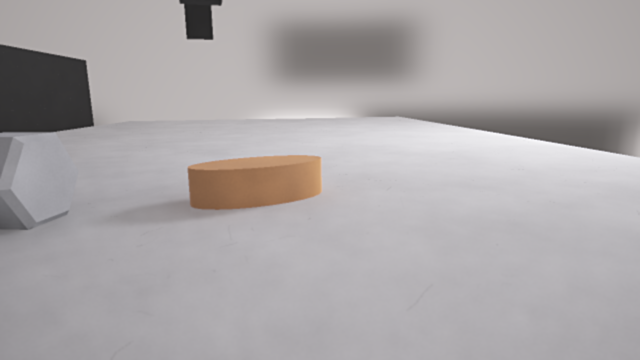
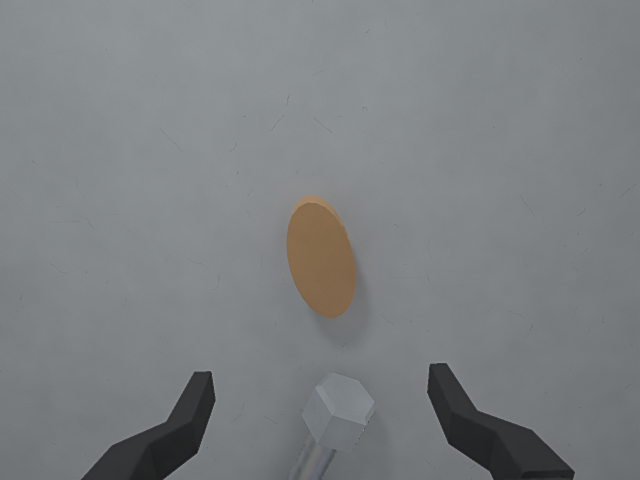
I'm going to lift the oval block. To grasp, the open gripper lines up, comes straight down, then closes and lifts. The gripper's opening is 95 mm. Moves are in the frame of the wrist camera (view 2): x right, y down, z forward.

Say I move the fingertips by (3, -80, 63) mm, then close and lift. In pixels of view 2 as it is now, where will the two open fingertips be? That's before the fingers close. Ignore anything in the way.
(248, 214) and (401, 209)

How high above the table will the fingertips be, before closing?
7 mm

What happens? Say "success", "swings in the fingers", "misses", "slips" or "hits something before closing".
success

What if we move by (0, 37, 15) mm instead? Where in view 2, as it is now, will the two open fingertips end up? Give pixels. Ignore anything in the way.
(222, 450) and (418, 443)

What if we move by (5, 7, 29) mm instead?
(240, 377) and (421, 371)

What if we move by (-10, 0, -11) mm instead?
(182, 396) and (413, 388)

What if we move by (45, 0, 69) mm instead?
(317, 342) and (467, 337)
